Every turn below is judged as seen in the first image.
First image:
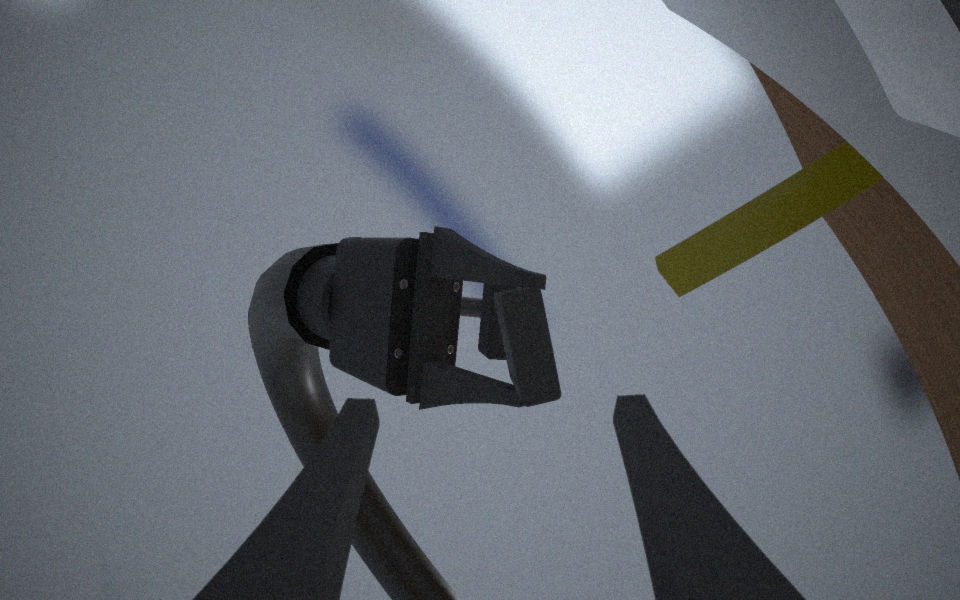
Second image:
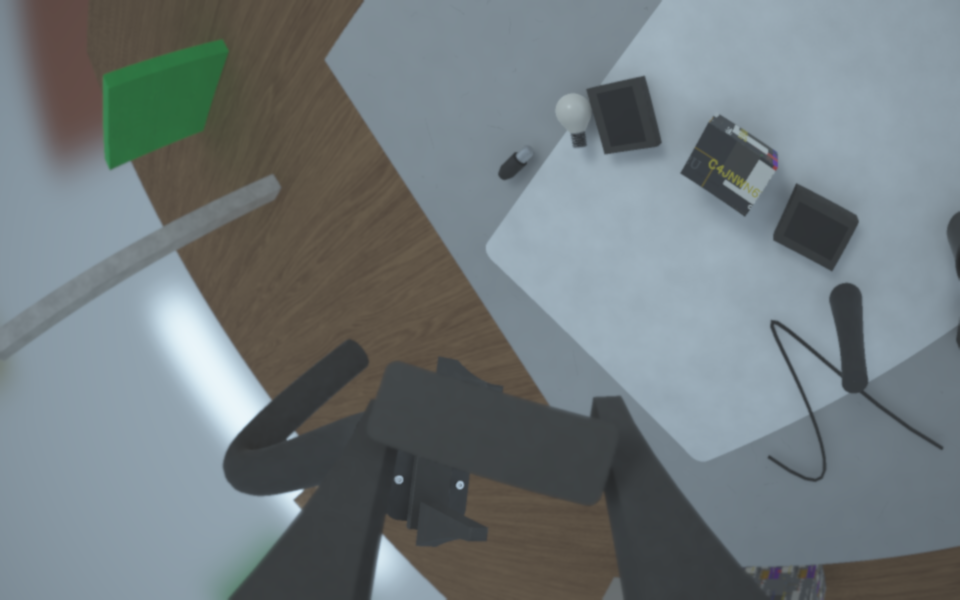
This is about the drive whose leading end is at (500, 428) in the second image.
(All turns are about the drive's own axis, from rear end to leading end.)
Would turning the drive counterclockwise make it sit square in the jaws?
No
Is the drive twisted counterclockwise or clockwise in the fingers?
Counterclockwise
